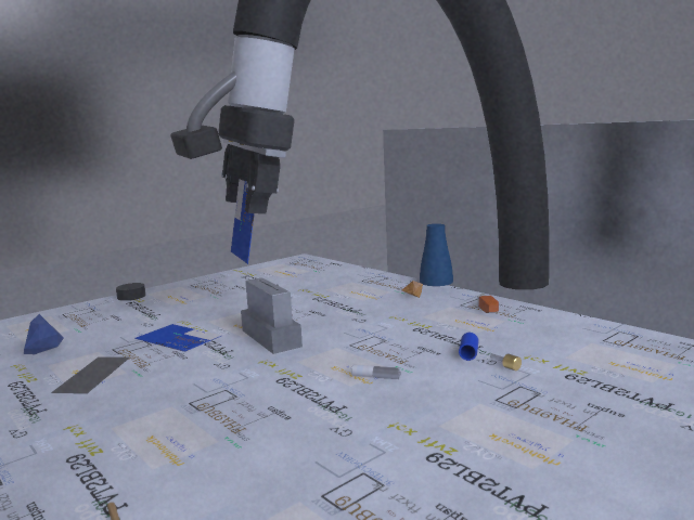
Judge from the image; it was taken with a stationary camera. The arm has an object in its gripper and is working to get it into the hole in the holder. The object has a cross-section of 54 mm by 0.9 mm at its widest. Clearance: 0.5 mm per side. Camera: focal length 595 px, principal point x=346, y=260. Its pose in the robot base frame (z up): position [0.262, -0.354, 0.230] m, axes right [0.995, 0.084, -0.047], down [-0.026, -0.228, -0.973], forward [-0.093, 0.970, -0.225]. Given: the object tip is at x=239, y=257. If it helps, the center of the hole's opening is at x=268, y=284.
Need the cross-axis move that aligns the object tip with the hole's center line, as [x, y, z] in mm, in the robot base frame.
[36.8, -24.9, 0.0]
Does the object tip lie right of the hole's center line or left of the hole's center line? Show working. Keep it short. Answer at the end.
Tip at x=239, y=257, hole at x=268, y=284
Gap along the axis ≈ 25.6 mm
Pushed straight in, it lands at x=241, y=279
Its miss has a component of 26.6 px left
Scale that way ≈ 0.91 px/mm
Offset = 26.6 / 0.91 = 29.2 mm
So: Left
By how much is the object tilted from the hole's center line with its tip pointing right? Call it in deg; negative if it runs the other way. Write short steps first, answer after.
Tip at x=239, y=257
50 mm back along its center line: x=244, y=214
If it were straight, that would be at x=235, y=214
The difference has a component of 9.1 px right
At about 0.91 px/mm, that's 9.1 / 0.91 = 10.0 mm
Its rear end leans asin(10.0 / 50) = 12° that way, so its tip points left
So: -12
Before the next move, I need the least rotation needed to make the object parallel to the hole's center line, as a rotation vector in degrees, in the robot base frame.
[2, -12, 0]
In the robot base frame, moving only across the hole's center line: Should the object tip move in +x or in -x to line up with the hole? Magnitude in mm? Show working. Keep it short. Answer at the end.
Move right ≈ 29.3 mm, along [0.97, 0.25, 0.00]
Move away from the camera ≈ -33.4 mm, along [-0.25, 0.97, 0.00]
x: 29.3 × 0.97 + -33.4 × -0.25 = 36.8 mm
So: +x, 36.8 mm
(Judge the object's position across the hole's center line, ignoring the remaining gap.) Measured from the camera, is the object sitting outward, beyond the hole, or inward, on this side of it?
Outward
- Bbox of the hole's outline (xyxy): [258, 279, 278, 290]
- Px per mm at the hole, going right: 0.9
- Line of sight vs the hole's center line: 75°
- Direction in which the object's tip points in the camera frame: [-0.16, 0.96, 0.21]
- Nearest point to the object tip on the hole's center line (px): x=266, y=262
